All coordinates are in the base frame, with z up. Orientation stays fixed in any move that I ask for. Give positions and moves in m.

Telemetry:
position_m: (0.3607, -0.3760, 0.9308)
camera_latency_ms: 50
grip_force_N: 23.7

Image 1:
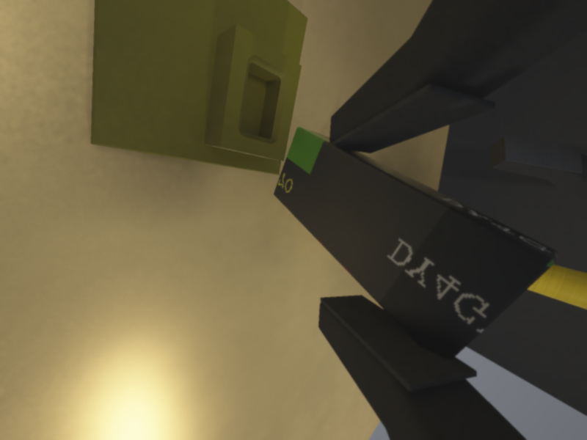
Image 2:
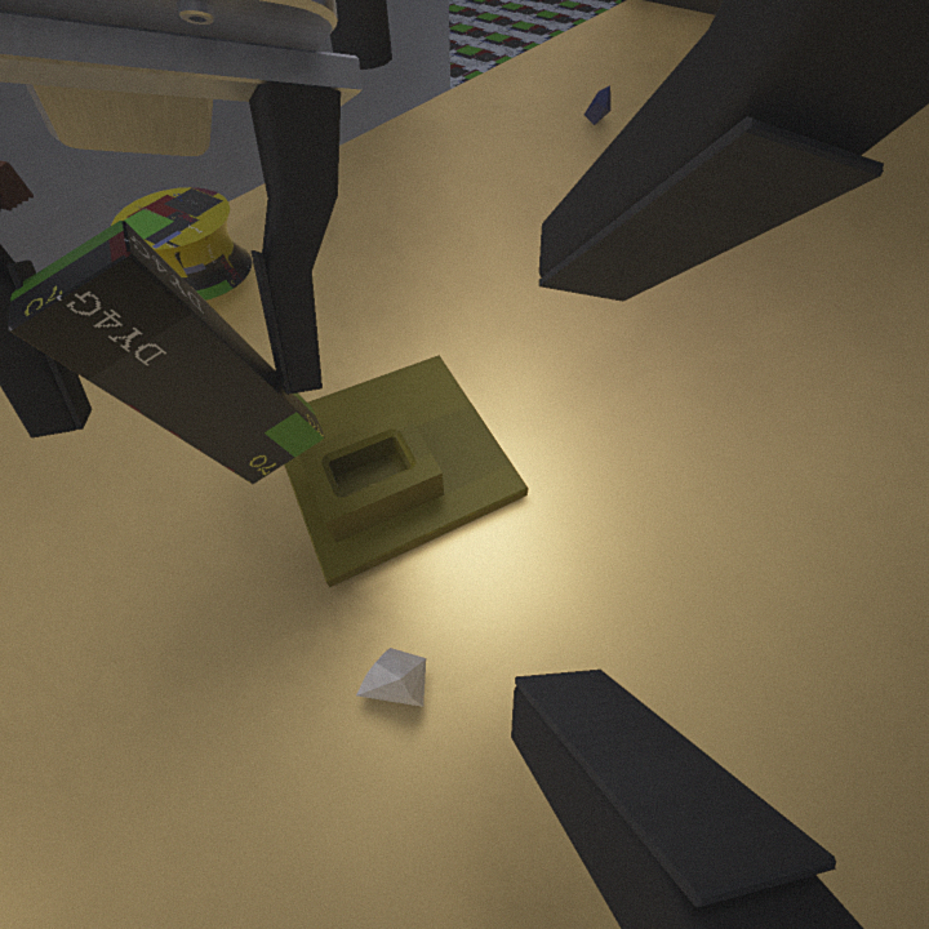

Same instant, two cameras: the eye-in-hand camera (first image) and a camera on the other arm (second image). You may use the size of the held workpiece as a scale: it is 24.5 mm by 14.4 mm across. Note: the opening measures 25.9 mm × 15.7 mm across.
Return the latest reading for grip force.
23.7 N
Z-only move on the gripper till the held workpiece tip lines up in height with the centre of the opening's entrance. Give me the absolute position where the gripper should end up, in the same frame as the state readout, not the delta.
(0.3607, -0.3760, 0.9042)
